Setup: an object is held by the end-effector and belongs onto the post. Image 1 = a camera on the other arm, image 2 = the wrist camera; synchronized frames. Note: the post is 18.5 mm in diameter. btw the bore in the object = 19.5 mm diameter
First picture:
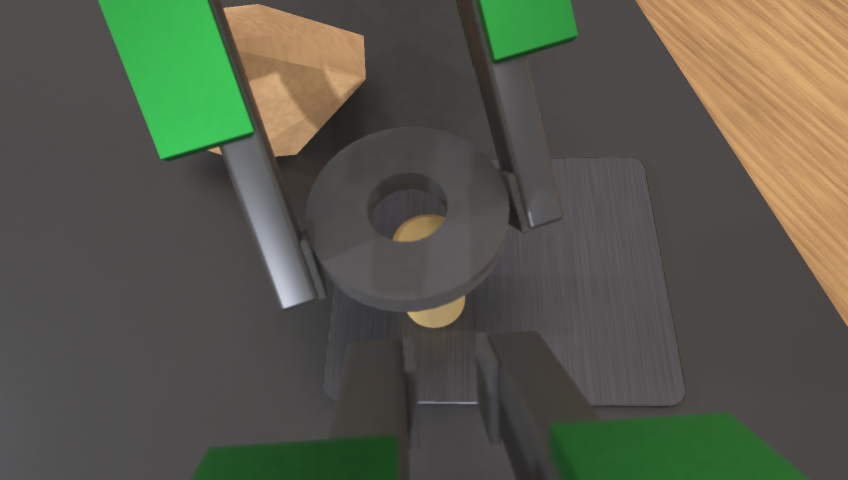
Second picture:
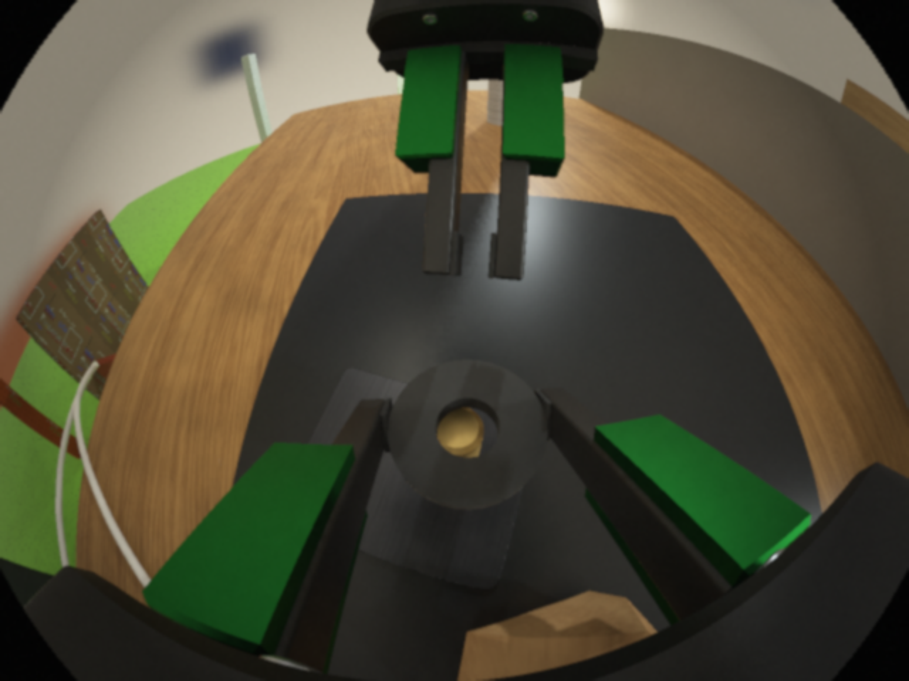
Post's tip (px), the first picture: [427, 241]
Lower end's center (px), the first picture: [409, 221]
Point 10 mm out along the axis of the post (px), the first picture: [424, 221]
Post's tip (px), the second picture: [457, 427]
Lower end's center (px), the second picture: [467, 434]
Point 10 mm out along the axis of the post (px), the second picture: [457, 415]
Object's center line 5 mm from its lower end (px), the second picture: [467, 429]
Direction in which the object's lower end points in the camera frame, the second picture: [0.01, 0.61, 0.79]
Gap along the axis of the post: 0.44 cm
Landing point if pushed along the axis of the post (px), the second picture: [466, 439]
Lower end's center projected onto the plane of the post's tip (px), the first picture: [410, 230]
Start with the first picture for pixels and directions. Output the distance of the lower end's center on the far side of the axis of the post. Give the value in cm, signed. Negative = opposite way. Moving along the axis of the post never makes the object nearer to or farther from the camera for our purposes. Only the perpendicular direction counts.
0.40
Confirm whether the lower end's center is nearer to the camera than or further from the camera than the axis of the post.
Further
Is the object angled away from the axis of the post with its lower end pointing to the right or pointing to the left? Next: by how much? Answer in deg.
1° left
